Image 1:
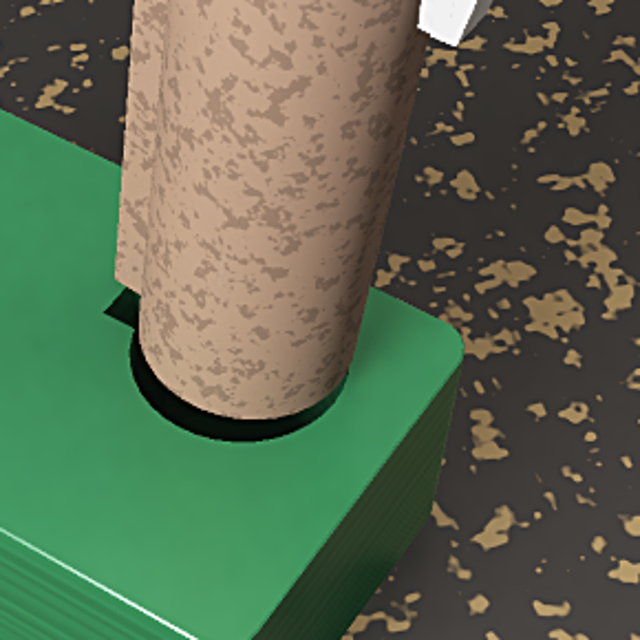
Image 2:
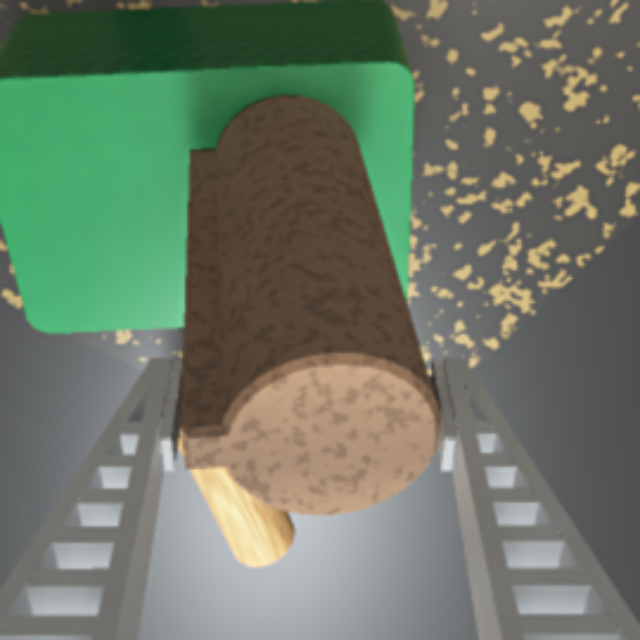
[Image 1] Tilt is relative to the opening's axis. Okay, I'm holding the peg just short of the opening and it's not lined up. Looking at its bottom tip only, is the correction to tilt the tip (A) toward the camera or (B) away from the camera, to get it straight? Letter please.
A
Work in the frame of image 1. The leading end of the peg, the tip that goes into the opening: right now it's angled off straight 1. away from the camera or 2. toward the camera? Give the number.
1
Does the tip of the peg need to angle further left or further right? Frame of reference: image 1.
Further right
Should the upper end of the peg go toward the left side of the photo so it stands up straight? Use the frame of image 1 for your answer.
Yes
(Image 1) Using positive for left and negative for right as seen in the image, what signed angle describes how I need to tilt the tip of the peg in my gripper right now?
-3°
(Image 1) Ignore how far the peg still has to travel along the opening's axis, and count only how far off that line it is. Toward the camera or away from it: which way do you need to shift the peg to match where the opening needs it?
Toward
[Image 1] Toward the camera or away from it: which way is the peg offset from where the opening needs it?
Away
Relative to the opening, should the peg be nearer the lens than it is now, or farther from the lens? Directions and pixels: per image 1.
Nearer
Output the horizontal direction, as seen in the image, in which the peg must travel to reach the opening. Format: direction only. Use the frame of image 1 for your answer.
left
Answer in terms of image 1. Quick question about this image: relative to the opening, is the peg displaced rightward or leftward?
It's displaced rightward.
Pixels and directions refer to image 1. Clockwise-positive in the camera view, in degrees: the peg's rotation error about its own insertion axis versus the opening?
2°
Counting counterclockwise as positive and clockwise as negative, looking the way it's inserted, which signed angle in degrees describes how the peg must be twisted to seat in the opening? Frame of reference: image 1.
2°
